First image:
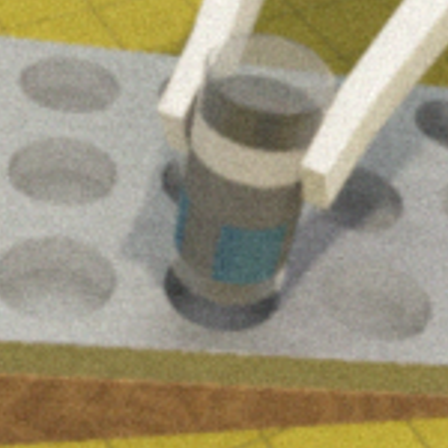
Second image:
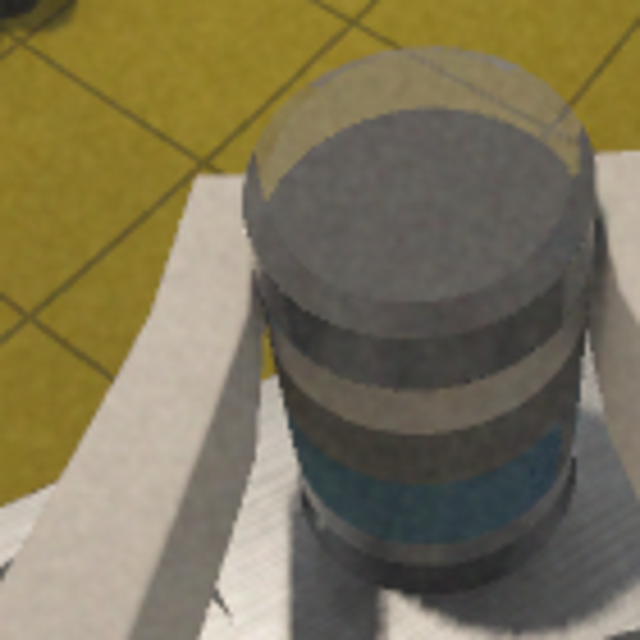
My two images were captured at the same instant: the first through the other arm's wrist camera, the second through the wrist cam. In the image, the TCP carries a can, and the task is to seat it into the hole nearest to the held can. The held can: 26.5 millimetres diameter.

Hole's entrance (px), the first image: (221, 288)
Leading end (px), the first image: (226, 269)
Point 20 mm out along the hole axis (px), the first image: (235, 225)
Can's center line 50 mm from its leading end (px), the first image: (266, 91)
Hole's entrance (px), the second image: (437, 473)
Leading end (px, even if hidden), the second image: (436, 451)
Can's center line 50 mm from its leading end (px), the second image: (421, 212)
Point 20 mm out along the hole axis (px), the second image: (433, 397)
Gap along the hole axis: 0.63 cm
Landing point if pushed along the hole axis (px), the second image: (437, 474)
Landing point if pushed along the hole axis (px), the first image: (221, 288)
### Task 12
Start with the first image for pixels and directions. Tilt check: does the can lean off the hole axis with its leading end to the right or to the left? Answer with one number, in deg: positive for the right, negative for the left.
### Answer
0
